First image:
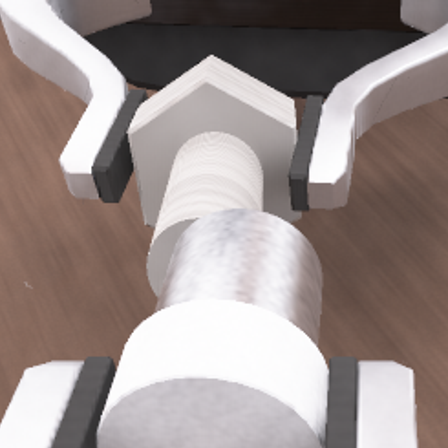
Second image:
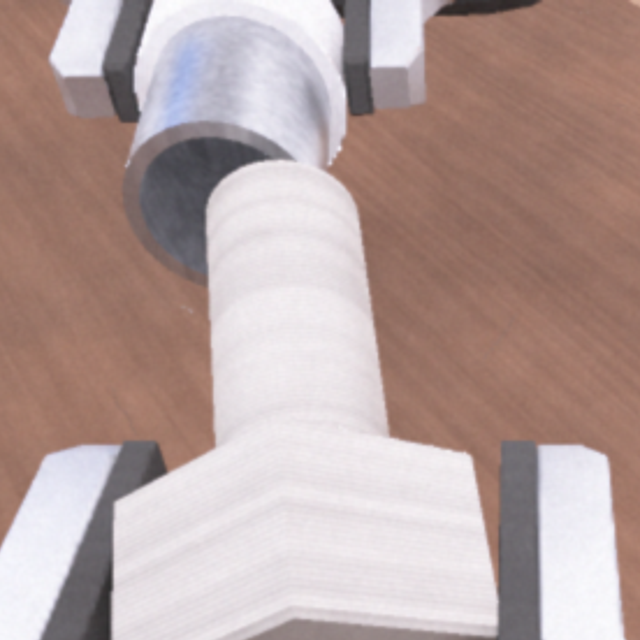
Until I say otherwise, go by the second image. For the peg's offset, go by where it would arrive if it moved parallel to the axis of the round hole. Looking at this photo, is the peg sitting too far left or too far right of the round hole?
It's sitting too far right.
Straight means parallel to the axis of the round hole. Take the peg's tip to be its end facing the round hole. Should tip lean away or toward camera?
away
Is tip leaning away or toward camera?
toward
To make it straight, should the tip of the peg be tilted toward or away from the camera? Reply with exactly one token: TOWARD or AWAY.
AWAY
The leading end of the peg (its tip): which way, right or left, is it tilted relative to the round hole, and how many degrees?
Left, 8.0°
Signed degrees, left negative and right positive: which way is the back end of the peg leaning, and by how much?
+8.0°
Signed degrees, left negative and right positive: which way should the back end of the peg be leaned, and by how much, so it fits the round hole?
-8.0°
